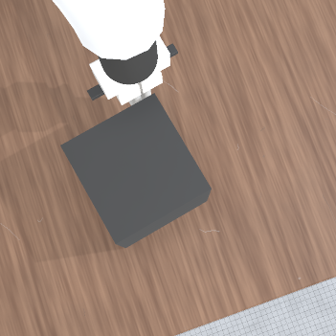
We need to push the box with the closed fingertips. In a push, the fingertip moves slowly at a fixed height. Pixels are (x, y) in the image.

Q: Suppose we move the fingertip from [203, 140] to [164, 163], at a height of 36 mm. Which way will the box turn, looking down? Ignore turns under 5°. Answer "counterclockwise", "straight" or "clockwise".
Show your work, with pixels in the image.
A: In the image, it goes mostly left.
The center of mass is at [139, 175].
The push's line passes through the center of mass.
Pushing left, through the center of mass, slides it with almost no turn.
Answer: straight
